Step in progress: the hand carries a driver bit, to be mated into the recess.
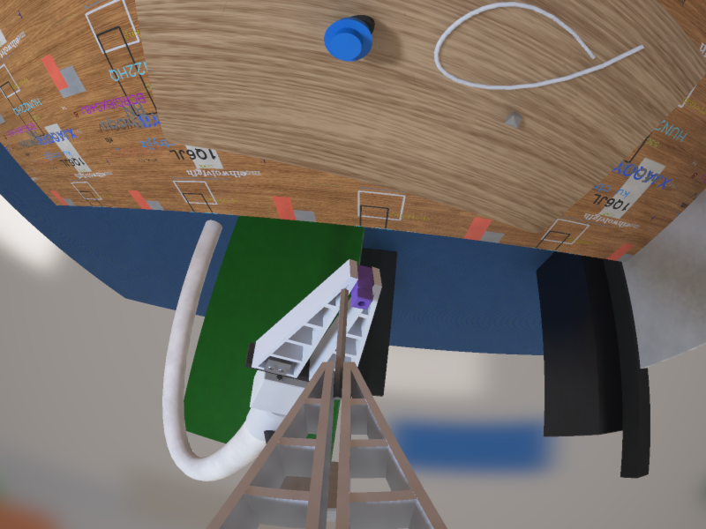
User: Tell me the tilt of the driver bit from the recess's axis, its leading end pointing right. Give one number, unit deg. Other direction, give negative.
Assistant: 2
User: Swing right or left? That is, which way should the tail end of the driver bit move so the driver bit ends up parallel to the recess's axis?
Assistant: right
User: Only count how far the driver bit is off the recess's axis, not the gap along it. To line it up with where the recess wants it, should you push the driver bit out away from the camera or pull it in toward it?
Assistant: Push out
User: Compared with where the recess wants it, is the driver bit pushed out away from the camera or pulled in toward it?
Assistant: Pulled in
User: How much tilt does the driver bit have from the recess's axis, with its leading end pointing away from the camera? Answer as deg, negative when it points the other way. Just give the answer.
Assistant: 0
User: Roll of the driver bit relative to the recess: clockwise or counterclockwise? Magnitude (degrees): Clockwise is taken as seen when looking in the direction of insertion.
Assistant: Can't tell exactly from this view: somewhere between 6° clockwise and 44° counterclockwise. I'd look again from closer, or from another side.
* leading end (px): x=344, y=290
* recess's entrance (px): x=361, y=303
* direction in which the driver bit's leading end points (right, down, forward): [0.04, -0.72, 0.69]
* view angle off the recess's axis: 54°
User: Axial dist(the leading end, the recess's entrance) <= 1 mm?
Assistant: yes
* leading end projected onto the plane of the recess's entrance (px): x=344, y=290
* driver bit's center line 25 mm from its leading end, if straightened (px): x=343, y=333
